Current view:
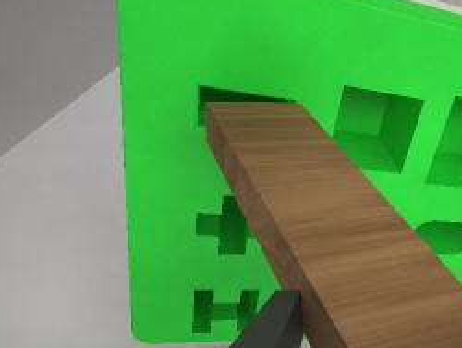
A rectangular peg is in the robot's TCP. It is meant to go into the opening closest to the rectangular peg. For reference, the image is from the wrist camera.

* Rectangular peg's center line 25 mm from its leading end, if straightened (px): [258, 149]
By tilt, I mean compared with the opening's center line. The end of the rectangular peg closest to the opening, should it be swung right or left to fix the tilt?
It should be swung right.
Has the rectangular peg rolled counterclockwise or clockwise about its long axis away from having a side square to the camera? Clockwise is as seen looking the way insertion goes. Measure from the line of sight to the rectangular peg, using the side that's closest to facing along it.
Clockwise
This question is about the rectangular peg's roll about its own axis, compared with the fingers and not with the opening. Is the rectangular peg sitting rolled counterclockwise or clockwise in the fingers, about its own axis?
Clockwise
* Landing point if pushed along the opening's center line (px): [252, 112]
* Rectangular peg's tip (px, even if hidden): [253, 120]
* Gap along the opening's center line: 8.2 mm
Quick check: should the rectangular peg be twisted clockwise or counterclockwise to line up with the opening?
clockwise
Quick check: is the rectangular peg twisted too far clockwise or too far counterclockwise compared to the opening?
counterclockwise
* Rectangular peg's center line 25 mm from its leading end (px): [274, 149]
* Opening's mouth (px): [246, 114]
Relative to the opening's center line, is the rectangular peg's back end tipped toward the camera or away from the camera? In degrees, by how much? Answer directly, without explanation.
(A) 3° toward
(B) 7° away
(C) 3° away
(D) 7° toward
C
